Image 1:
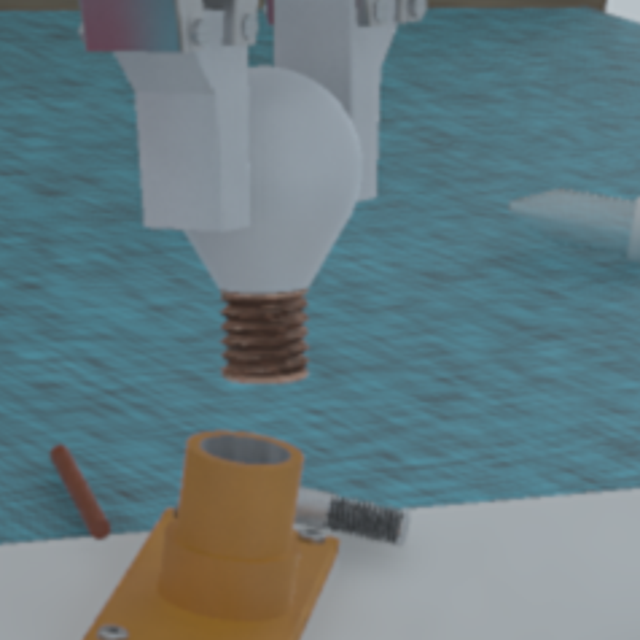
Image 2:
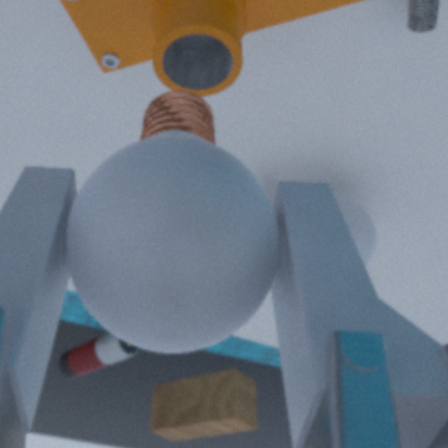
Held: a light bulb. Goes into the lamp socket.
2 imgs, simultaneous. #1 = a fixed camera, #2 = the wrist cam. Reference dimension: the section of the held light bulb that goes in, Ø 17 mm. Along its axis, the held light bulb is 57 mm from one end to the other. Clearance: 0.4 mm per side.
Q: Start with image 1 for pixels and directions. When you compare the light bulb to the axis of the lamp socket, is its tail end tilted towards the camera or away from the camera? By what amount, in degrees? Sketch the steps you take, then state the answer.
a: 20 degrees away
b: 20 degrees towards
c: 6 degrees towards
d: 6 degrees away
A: If it were straight, the light bulb would be seen about 74° from end-on
It's seen about 80° from end-on
Its tail end leans 80 - 74 = 6° away from the camera, so its leading end points towards the camera
Final answer: d

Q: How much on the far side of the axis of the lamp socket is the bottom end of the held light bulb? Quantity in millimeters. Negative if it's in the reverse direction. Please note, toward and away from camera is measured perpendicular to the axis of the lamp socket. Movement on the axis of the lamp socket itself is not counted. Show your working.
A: Image 1: leading end at (265, 376), lamp socket at (245, 449)
Image 2: leading end at (178, 119), lamp socket at (197, 63)
Let g be the gap along the axis, d the offset away from image 1's camera, and s the offset to the right in image 1
s ≈ 1.8 mm
In image 1 it looks 14.1 mm out along the axis: 0.96 g + 0.29 d = 14.1
In image 2 it looks -3.9 mm across the axis (right is positive): 0.89 d + 0.46 s = -3.9
Solving: g = 16.3 mm, d = -5.3 mm
Final answer: -5.3

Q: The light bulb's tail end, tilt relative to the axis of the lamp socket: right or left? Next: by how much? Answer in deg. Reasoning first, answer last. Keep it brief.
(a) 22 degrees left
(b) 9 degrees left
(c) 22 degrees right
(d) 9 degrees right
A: Leading end at (265, 376)
50 mm back along its center line: (261, 105)
If it were straight, that would be at (302, 112)
The difference has a component of 41.9 px left
At about 5.47 px/mm, that's 41.9 / 5.47 = 7.7 mm
Its tail end leans asin(7.7 / 50) = 9° that way, so its leading end points right
Final answer: b
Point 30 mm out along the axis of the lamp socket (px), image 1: (266, 297)
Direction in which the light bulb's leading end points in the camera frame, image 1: [0.03, 0.96, 0.29]
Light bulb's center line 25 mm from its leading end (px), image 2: (174, 189)
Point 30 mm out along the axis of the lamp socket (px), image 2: (194, 150)
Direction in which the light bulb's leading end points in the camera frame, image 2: [0.06, -0.58, 0.81]
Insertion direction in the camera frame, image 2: [0.07, -0.72, 0.69]
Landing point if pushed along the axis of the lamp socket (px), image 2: (181, 75)
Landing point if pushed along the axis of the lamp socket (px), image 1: (253, 459)
